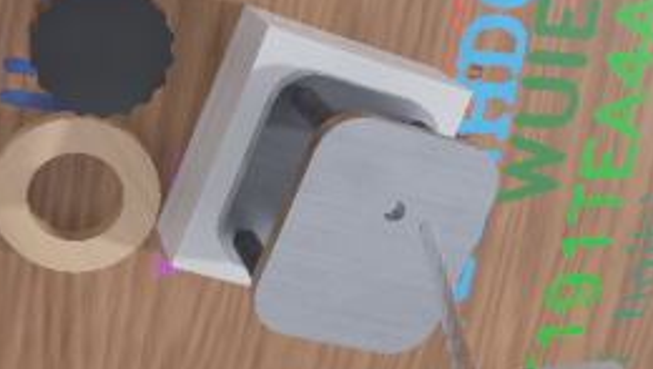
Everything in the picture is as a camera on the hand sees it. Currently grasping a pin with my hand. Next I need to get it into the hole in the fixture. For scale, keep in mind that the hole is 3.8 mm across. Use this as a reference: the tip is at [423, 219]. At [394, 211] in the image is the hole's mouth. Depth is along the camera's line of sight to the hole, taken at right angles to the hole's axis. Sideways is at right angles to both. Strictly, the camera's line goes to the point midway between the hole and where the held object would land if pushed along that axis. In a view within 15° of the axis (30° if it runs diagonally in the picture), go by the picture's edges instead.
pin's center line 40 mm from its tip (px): [459, 347]
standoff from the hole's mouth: 8.3 mm
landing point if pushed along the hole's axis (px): [404, 200]
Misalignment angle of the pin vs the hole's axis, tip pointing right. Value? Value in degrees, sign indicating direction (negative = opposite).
13
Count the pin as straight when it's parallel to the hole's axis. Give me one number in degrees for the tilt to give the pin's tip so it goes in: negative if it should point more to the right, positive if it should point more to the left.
+13°
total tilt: 17°
